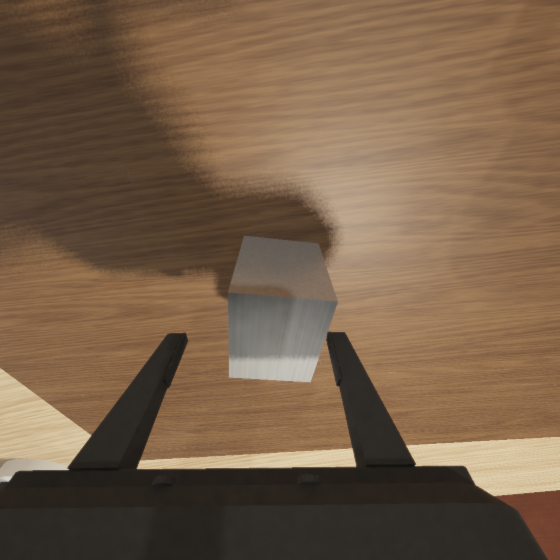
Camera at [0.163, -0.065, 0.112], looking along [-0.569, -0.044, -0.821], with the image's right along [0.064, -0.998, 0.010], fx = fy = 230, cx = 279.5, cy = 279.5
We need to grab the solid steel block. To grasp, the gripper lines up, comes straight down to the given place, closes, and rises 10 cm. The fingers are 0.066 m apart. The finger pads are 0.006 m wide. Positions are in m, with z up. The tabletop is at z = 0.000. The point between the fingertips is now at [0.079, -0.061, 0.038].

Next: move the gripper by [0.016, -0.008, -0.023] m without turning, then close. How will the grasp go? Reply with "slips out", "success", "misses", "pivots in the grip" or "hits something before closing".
success

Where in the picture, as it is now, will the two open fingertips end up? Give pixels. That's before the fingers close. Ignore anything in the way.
[212, 280] and [339, 280]

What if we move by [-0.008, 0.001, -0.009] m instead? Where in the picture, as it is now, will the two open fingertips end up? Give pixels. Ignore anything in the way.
[192, 334] and [318, 333]

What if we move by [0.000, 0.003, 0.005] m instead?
[177, 344] and [322, 343]
